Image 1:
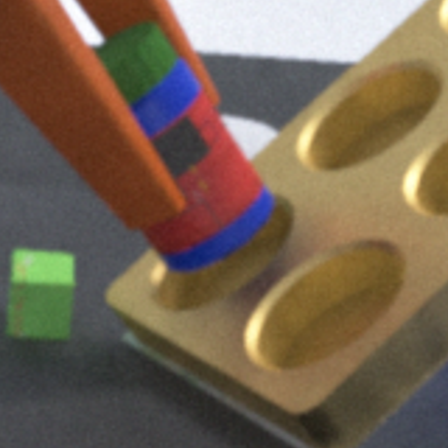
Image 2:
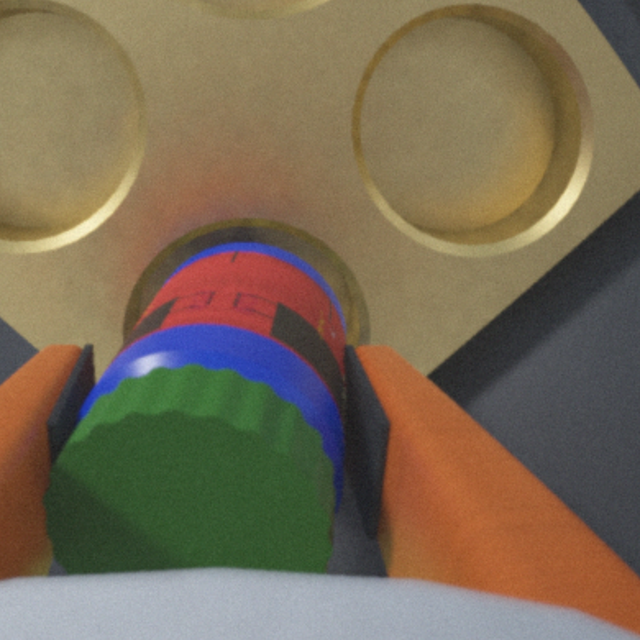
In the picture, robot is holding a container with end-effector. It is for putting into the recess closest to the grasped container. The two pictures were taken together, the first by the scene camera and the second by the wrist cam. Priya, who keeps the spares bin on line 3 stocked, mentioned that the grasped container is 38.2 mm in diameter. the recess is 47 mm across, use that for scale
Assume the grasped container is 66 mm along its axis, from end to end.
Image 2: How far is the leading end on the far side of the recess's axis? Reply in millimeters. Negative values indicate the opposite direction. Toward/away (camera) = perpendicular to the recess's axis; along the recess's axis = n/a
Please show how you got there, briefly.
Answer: Image 2: leading end at (249, 333), recess at (247, 340)
Image 1: leading end at (222, 237), recess at (221, 251)
Let g be the gap along the axis, d the offset away from image 2's camera, and s the offset to the right in image 2
s ≈ 0.5 mm
In image 2 it looks -1.4 mm out along the axis: 0.35 g + 0.94 d = -1.4
In image 1 it looks 3.1 mm out along the axis: 0.89 g + 0.2 d - 0.42 s = 3.1
Solving: g = 4.4 mm, d = -3.1 mm
Answer: -3.1
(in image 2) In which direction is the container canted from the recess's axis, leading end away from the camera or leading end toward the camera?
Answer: Toward
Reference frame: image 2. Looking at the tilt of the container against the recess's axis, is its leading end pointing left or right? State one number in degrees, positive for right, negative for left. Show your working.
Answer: Leading end at (249, 333)
50 mm back along its center line: (205, 471)
If it were straight, that would be at (262, 459)
The difference has a component of 58.5 px left
At about 7.29 px/mm, that's 58.5 / 7.29 = 8.0 mm
Its tail end leans asin(8.0 / 50) = 9° that way, so its leading end points right
Answer: +9
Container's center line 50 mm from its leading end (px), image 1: (131, 100)
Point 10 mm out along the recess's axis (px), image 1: (203, 227)
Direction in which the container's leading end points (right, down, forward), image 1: [0.52, 0.79, 0.33]
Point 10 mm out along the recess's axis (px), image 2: (249, 359)
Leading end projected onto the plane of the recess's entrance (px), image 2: (248, 325)
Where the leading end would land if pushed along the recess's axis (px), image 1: (230, 248)
